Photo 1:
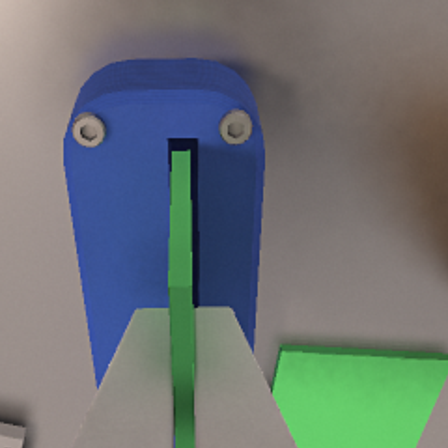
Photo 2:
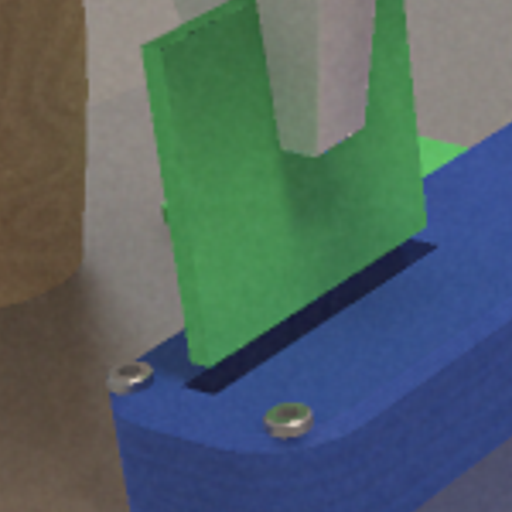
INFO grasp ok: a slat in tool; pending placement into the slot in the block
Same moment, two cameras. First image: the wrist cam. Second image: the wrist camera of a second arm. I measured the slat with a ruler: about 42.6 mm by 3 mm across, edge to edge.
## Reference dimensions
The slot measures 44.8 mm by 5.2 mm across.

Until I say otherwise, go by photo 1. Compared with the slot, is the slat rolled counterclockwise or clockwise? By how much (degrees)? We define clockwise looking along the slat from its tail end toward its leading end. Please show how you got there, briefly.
Across its leading end, its midline runs from (175, 259) to (191, 259)
Matched to the slot, that would run from (175, 259) to (191, 259)
So it's rolled about 0°
So: 0°
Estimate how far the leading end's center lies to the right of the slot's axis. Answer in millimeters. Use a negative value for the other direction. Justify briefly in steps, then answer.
Leading end at (183, 259), slot at (185, 252)
Gap along the axis ≈ 2.9 mm
Pushed straight in, it lands at (183, 250)
Its miss has a component of 1.9 px left
Scale that way ≈ 5.29 px/mm
Offset = 1.9 / 5.29 = 0.4 mm
So: -0.4
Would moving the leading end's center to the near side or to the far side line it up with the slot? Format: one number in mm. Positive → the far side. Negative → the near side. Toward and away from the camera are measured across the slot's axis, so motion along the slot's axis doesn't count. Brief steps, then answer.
Photo 1: leading end at (183, 259), slot at (185, 252)
Photo 2: leading end at (313, 293), slot at (316, 313)
Let g be the gap along the axis, d the offset away from photo 1's camera, and s the offset to the right in photo 1
s ≈ -0.4 mm
In photo 1 it looks 1.3 mm out along the axis: 0.54 g + 0.84 d = 1.3
In photo 2 it looks 2.4 mm out along the axis: 0.9 g + 0.31 d + 0.29 s = 2.4
Solving: g = 2.9 mm, d = -0.3 mm
So: 0.3
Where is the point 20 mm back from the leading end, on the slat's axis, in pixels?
(183, 326)
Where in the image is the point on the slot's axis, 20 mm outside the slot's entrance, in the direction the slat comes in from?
(186, 317)
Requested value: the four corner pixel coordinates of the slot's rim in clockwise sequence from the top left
(167, 138), (198, 137), (200, 342), (175, 343)
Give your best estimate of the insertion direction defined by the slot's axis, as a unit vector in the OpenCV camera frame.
[-0.01, -0.67, 0.75]
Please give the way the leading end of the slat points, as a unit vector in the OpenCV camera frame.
[-0.01, -0.67, 0.74]
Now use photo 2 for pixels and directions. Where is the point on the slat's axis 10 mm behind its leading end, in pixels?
(304, 216)
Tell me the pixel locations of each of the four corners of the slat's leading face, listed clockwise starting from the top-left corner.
(191, 363), (408, 223), (427, 227), (210, 368)
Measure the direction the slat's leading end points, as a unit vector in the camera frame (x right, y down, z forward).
[0.12, 0.84, 0.52]
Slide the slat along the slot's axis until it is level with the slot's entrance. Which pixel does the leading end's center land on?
(316, 314)
